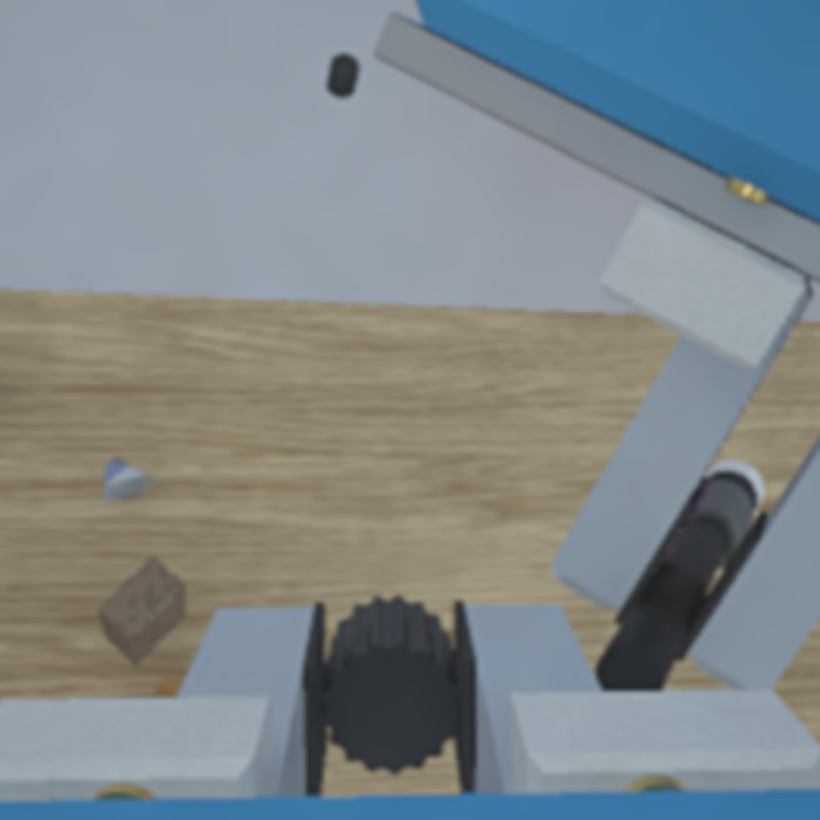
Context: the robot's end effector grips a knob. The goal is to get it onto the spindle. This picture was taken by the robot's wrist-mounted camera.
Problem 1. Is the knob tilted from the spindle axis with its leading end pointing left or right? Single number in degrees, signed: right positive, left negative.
-24
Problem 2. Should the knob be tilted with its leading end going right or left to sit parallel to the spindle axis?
right
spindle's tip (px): (628, 677)
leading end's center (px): (390, 654)
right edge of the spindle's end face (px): (663, 682)
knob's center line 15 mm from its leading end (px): (391, 706)
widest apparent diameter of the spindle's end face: 72 px
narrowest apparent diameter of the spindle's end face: 62 px
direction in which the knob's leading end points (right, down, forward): [-0.02, -0.21, 0.98]
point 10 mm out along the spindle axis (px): (609, 713)
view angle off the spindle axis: 26°
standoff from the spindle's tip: 3.3 mm
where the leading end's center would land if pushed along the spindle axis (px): (401, 644)
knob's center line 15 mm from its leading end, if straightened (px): (334, 703)
